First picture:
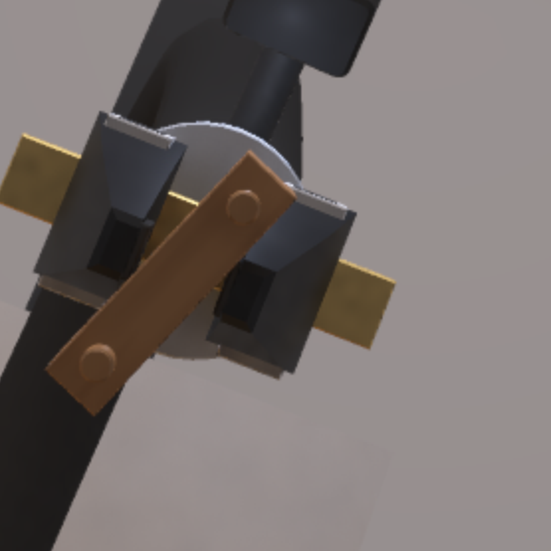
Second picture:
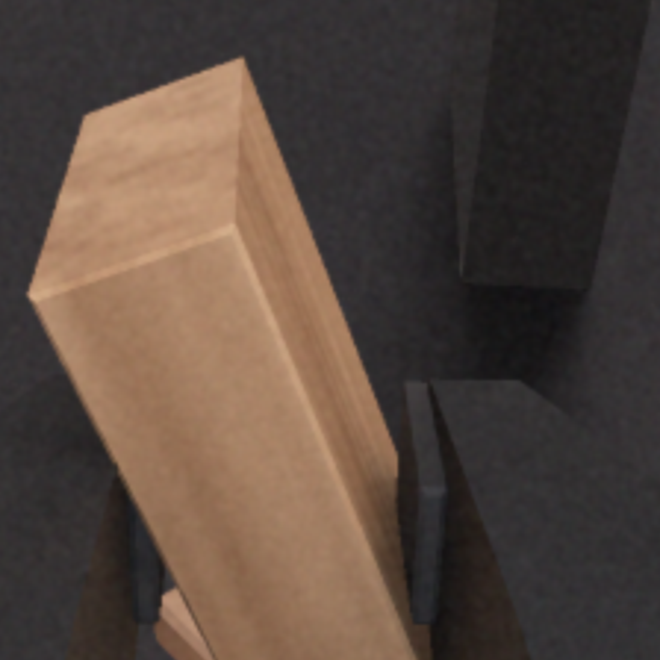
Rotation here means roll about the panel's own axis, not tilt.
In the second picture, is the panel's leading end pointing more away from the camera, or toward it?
away

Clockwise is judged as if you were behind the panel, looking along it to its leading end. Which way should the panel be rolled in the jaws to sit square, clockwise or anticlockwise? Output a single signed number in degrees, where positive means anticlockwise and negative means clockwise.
-21.4
